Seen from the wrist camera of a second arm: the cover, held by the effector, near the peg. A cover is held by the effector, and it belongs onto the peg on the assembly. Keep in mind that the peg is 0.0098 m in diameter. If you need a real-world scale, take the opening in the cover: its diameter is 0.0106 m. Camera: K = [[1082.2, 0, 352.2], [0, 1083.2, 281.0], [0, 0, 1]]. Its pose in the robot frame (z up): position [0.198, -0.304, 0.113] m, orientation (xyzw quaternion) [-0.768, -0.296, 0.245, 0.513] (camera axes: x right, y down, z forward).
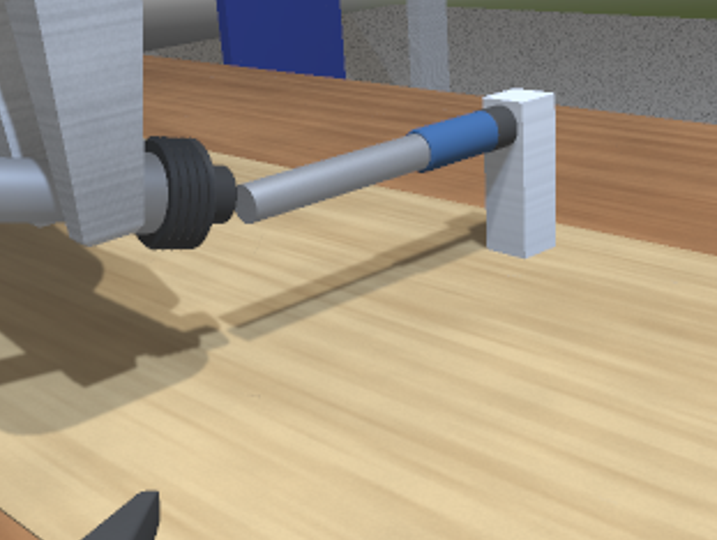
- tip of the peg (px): (244, 204)
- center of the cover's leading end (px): (223, 194)
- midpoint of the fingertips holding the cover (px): (81, 228)
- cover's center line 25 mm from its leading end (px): (126, 192)
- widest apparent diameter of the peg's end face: 41 px
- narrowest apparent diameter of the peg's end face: 22 px
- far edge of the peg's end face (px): (233, 207)
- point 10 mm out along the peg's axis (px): (210, 215)
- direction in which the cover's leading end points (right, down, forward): [0.81, -0.03, 0.59]
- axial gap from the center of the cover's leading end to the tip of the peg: 3.5 mm
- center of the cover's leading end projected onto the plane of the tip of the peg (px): (234, 191)
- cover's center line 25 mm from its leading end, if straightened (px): (133, 221)

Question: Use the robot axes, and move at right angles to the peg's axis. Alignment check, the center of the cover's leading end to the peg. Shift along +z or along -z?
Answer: -z

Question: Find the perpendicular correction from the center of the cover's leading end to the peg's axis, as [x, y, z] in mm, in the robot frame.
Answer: [3.3, -0.2, -2.8]

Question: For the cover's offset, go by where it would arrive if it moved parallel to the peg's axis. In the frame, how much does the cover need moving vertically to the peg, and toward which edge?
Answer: 3.7 mm, toward the bottom edge

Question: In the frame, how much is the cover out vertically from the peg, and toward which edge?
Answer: 3.7 mm, toward the top edge

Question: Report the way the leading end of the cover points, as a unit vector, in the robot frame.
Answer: [0.16, 0.96, -0.24]

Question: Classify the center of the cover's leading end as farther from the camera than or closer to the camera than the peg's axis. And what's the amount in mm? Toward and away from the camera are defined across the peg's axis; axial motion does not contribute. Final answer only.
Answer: 2.2 mm farther

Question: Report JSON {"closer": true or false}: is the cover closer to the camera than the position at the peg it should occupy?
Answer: {"closer": false}

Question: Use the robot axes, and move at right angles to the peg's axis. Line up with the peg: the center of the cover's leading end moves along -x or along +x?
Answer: +x

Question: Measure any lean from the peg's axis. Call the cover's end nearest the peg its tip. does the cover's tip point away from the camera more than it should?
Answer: no

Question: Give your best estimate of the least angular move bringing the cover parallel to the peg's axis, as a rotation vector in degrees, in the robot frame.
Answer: [14, -1, 6]

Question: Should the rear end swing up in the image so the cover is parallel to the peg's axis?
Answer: no

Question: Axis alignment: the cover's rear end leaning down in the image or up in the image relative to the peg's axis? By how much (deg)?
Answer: 15 deg up
